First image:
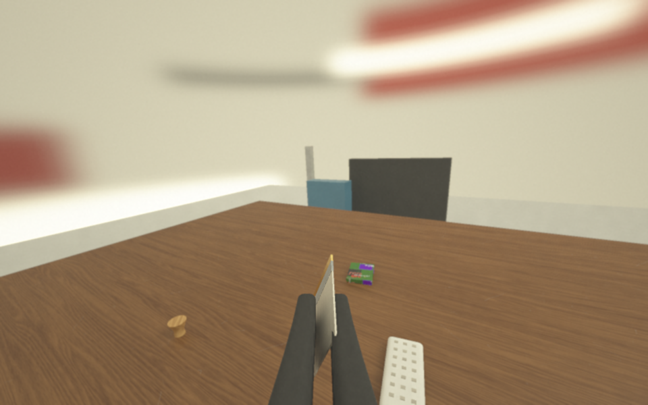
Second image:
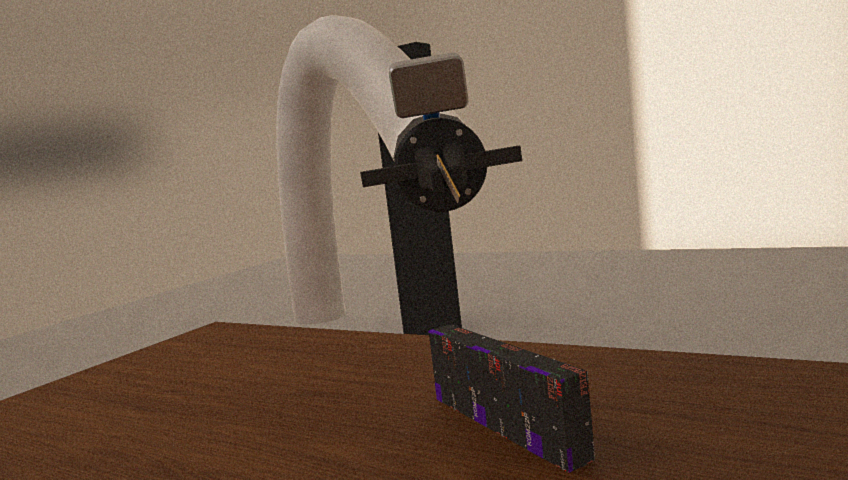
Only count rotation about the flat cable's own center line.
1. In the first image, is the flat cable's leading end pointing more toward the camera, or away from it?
Away
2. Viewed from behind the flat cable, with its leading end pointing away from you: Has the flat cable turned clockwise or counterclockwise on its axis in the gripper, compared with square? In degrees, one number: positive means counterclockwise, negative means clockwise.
-19
